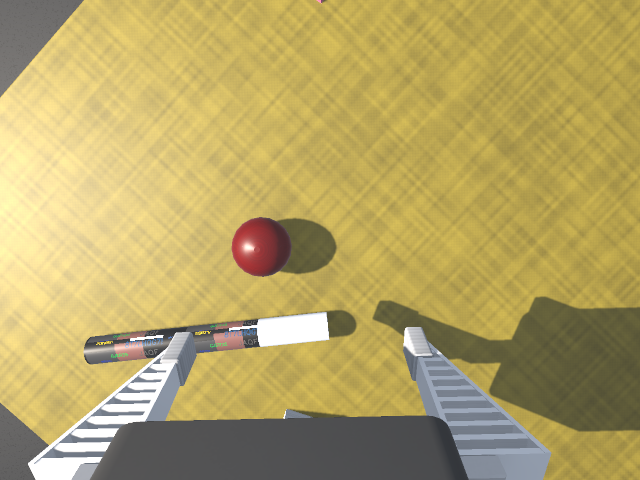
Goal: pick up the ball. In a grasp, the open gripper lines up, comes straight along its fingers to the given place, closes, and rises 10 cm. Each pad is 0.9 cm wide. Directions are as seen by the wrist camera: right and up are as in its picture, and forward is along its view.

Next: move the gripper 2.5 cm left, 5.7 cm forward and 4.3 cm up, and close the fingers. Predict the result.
It's held firmly, and lifts cleanly.

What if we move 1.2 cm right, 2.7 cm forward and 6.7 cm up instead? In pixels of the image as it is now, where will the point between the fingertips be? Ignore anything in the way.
(327, 182)

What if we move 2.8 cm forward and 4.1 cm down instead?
(302, 412)

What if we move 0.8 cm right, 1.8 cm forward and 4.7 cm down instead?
(320, 437)

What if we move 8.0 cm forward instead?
(306, 306)
